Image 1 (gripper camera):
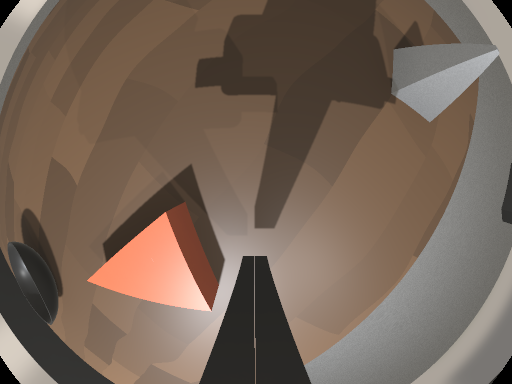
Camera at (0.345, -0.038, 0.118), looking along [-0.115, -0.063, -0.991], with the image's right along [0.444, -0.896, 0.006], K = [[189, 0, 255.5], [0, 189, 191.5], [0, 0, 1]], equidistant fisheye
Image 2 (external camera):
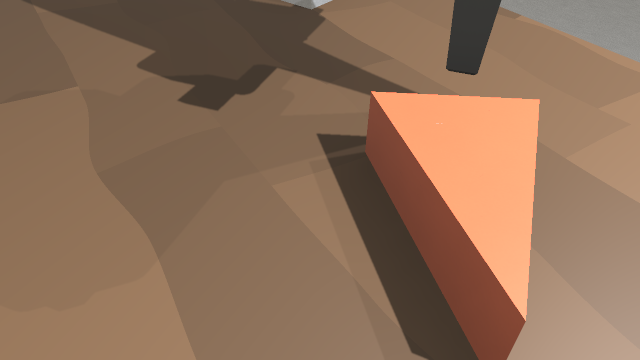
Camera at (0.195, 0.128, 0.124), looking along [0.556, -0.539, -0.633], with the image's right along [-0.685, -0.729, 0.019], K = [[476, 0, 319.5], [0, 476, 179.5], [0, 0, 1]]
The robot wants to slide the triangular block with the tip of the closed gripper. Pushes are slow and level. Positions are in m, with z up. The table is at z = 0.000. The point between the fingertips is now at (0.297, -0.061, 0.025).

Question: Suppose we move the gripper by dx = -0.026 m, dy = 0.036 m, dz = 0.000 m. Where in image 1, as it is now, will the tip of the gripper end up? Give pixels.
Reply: (181, 271)

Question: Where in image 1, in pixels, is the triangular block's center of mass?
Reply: (153, 264)

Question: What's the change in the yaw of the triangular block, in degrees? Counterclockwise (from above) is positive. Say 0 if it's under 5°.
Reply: 0
